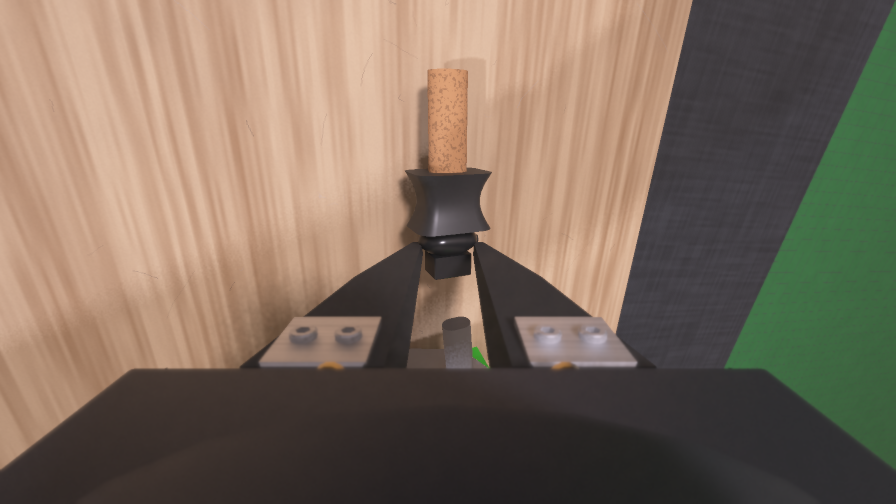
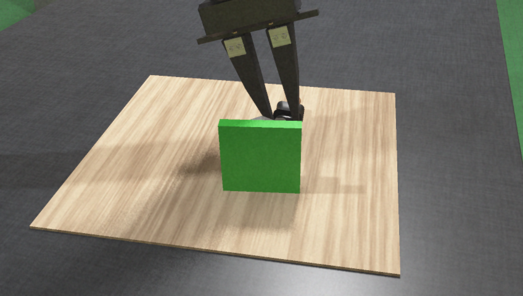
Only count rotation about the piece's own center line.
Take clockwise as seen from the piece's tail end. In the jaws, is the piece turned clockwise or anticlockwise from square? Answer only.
anticlockwise
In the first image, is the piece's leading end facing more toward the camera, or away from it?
away
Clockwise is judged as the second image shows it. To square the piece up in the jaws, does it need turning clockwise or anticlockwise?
anticlockwise
